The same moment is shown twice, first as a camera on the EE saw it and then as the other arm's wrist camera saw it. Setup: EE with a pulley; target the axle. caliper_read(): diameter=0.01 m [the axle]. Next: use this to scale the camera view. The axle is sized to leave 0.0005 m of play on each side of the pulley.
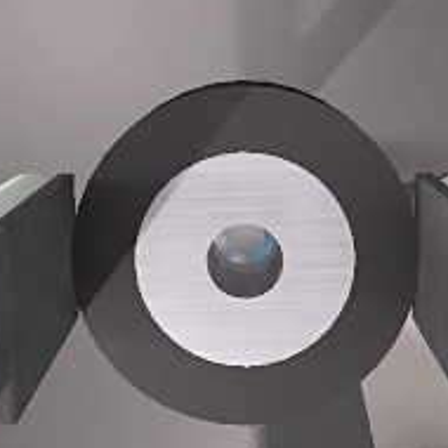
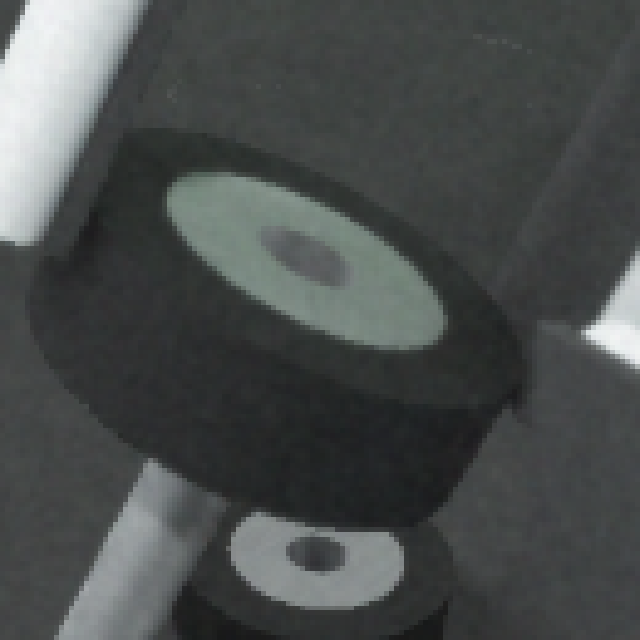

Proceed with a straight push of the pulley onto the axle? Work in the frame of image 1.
Yes. It's lined up and straight, so slide it straight on.
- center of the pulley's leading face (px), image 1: [245, 238]
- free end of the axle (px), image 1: [245, 236]
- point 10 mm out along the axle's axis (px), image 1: [245, 250]
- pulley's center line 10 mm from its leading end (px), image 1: [245, 252]
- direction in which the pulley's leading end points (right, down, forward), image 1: [0.00, -0.20, 0.98]
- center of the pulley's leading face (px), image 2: [242, 383]
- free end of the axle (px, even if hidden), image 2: [240, 384]
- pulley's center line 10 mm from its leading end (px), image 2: [282, 305]
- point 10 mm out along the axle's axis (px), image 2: [281, 307]
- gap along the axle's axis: 0.3 mm
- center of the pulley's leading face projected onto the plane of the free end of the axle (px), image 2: [241, 385]
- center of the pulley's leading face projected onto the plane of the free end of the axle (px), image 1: [245, 238]
